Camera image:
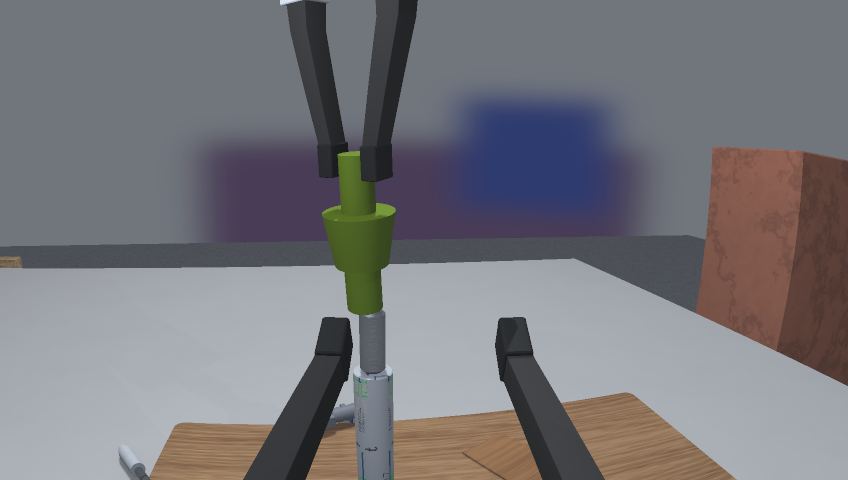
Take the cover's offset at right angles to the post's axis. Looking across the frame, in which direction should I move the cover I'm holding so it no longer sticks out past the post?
To the right.
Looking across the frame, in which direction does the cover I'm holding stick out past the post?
To the left.
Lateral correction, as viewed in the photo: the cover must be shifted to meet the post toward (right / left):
Right
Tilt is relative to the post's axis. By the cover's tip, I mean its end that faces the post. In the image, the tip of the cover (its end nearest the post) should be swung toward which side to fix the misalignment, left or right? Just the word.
left
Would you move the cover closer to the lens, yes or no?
No
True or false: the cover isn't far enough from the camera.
True
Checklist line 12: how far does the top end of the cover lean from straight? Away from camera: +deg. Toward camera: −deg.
-8°
